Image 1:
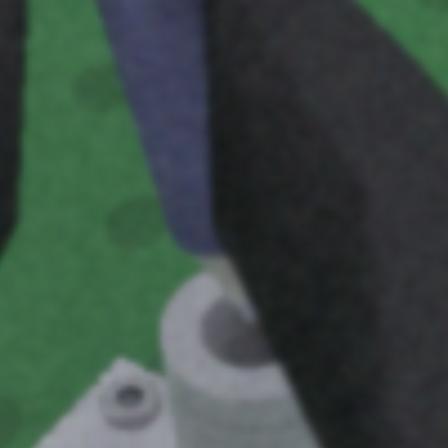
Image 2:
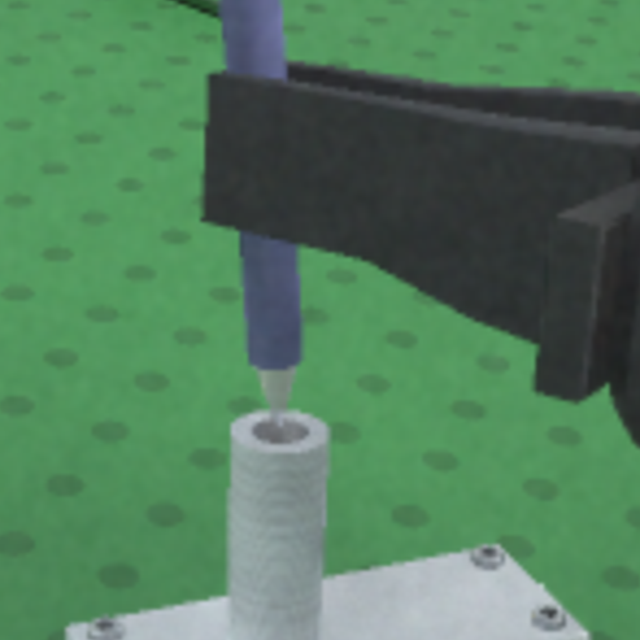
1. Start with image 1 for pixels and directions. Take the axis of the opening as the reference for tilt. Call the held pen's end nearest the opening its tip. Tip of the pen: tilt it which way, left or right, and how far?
7° to the left
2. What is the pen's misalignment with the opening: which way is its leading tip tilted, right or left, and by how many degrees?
Right, 7 degrees
